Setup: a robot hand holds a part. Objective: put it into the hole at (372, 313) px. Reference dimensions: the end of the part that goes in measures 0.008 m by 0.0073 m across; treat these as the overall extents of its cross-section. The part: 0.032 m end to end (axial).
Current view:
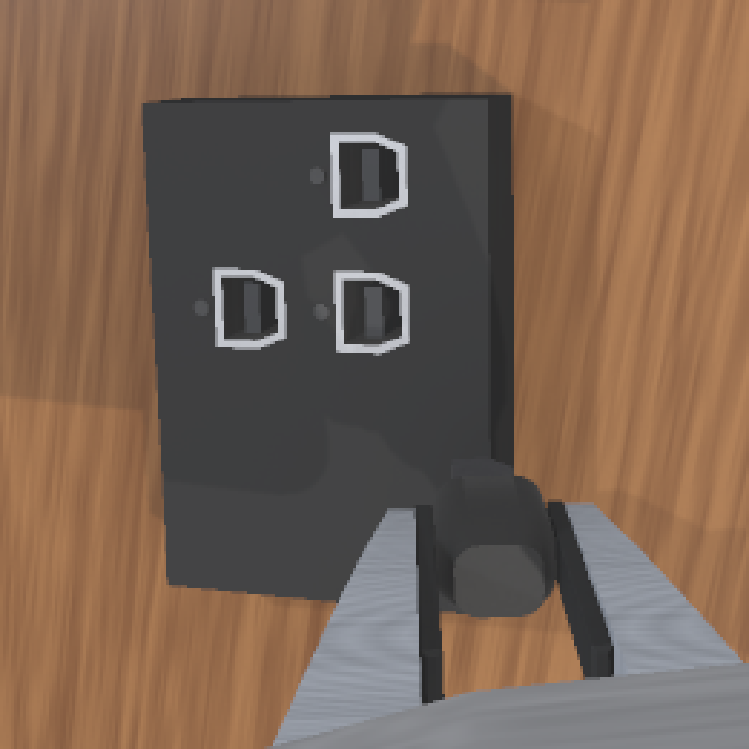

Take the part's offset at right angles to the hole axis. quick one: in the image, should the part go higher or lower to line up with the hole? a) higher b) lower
a
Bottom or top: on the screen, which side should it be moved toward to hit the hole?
top
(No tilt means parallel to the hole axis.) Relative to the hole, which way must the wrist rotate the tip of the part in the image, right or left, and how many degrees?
Right, 16 degrees
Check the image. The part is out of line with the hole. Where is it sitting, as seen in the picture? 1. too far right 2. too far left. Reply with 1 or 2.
1
